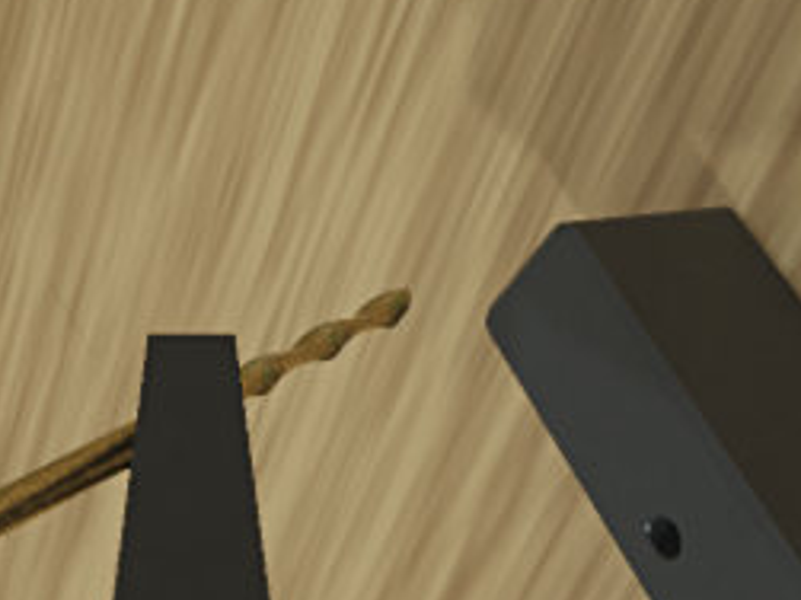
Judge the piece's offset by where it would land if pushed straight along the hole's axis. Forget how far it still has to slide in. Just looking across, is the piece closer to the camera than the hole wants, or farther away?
farther away

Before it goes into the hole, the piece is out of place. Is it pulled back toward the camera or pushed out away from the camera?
Pushed out

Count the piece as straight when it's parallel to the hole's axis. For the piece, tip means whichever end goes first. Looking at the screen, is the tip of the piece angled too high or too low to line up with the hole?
Too high

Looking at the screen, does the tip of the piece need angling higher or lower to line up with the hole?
Lower

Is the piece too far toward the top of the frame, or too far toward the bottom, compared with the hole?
Too far toward the top

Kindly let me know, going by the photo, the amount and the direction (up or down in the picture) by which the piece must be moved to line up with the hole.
Down, 29.8 mm

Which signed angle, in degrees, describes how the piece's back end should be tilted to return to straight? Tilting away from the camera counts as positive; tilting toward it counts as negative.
+4°
